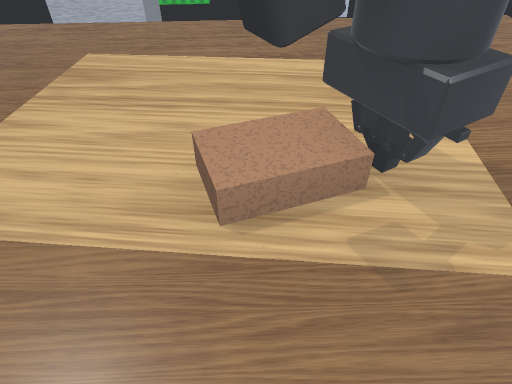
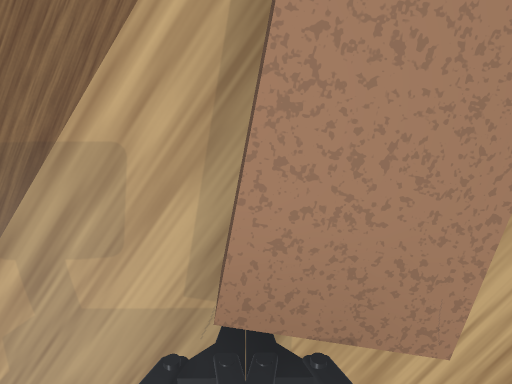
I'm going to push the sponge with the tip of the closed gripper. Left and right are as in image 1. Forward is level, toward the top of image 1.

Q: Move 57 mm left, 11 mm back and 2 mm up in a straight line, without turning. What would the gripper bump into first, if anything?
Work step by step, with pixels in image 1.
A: Path of the gripper's tip: (381, 164) to (303, 171)
Height above the table: 7 mm to 10 mm
After 6 mm, a finger hits the sponge at (346, 128).
Answer: The sponge
